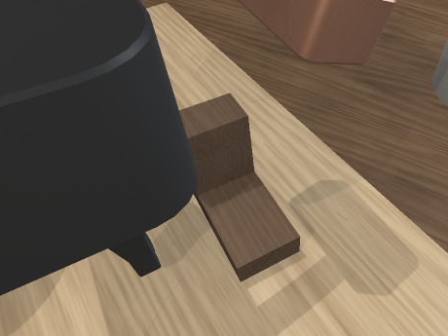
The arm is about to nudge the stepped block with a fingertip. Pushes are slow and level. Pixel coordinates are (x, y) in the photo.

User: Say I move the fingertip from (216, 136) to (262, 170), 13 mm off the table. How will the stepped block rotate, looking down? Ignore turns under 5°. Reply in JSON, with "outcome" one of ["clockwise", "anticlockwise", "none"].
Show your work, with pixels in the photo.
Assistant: In the photo, it goes mostly right.
The center of mass is at (228, 182). Projected to the push's height, it's at (230, 190).
The push's line passes above the center of mass.
Pushing right, above the center of mass, turns it clockwise.
Answer: {"outcome": "clockwise"}
